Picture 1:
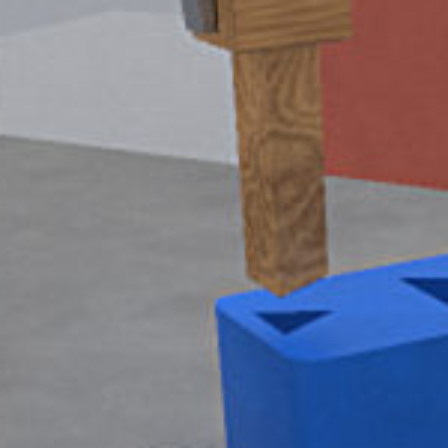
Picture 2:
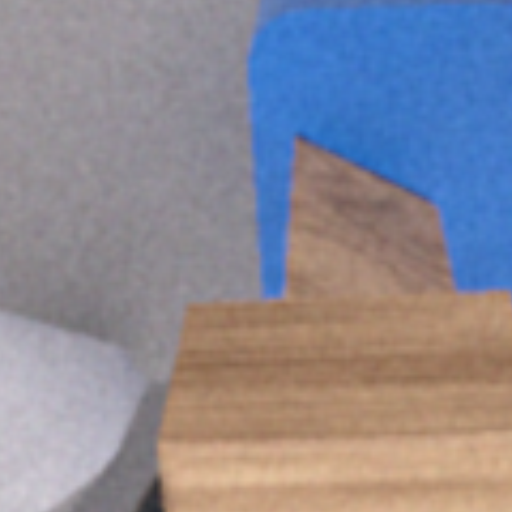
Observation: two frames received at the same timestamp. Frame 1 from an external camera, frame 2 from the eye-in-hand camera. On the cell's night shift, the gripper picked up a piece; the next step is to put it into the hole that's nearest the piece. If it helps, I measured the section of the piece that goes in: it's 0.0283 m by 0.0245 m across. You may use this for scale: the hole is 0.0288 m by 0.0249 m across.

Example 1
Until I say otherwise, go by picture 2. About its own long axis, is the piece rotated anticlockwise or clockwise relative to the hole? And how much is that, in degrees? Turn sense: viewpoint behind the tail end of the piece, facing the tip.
0°

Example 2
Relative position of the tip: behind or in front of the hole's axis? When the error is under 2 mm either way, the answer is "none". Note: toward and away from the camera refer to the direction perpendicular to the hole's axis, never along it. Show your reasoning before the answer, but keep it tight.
Picture 2: tip at (345, 208), hole at (345, 204)
Picture 1: tip at (285, 285), hole at (290, 319)
Let g be the gap along the axis, d the offset away from picture 2's camera, and s the offset to the right in picture 2
s ≈ 0.0 mm
In picture 2 it looks 0.7 mm out along the axis: 0.35 g + 0.94 d = 0.7
In picture 1 it looks 11.2 mm out along the axis: 0.95 g - 0.29 d + 0.12 s = 11.2
Solving: g = 10.8 mm, d = -3.3 mm
Final answer: in front
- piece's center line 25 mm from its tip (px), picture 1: (280, 211)
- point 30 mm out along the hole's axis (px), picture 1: (285, 231)
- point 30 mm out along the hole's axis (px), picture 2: (347, 268)
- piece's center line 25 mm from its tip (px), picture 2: (347, 263)
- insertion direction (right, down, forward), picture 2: [-0.03, -0.46, 0.89]
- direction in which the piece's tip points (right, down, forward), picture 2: [-0.03, -0.46, 0.89]
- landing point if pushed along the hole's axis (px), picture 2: (344, 188)
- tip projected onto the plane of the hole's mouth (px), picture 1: (286, 316)

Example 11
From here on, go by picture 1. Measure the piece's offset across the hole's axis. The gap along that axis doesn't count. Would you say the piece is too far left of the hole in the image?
Yes

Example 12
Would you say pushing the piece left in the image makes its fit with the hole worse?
Yes
